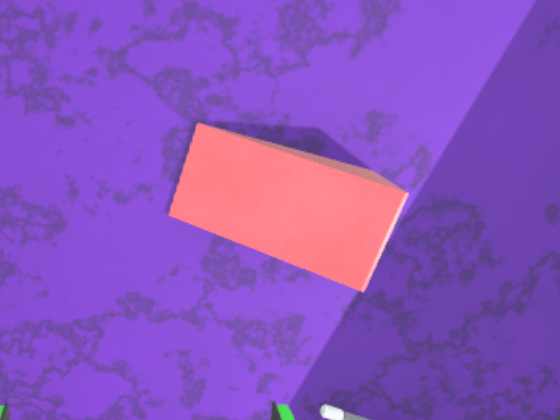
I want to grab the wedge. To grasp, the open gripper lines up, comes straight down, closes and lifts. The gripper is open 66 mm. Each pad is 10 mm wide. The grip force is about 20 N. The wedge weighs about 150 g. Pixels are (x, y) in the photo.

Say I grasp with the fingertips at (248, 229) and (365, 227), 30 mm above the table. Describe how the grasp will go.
A finger hits the wedge on the way in.
